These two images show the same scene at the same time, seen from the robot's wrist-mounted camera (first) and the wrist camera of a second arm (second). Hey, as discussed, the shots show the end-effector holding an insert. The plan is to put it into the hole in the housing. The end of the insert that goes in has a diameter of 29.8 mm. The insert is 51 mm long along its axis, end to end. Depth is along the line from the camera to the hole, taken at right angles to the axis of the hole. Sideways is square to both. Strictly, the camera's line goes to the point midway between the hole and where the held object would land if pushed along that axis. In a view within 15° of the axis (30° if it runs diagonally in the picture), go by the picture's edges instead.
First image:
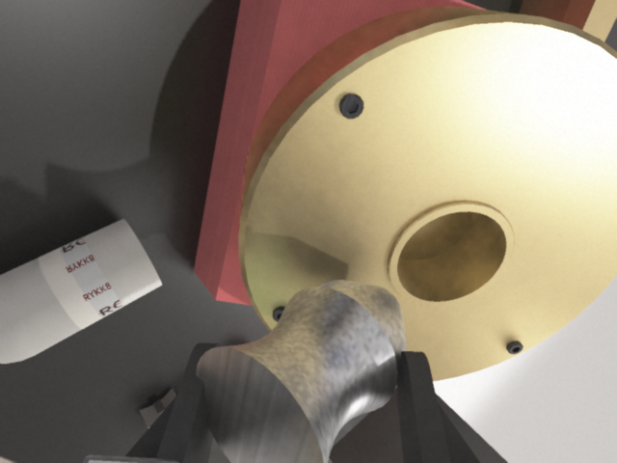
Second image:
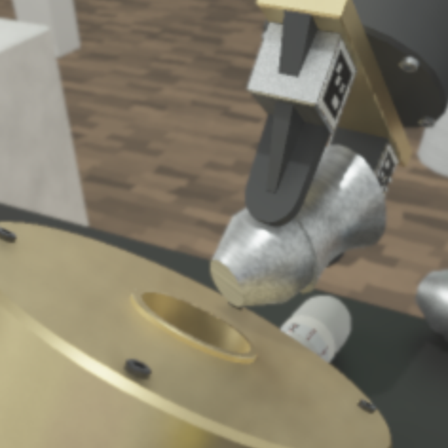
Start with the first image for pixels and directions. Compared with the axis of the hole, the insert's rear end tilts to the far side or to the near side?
Near side
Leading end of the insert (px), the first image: x=377, y=310
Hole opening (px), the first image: x=451, y=259
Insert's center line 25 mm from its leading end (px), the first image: x=328, y=355
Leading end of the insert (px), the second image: x=226, y=283
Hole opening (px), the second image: x=197, y=321
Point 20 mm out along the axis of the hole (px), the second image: x=229, y=253
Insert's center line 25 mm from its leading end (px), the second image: x=287, y=240
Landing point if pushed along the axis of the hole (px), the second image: x=214, y=308
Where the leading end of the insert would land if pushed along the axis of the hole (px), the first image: x=370, y=290
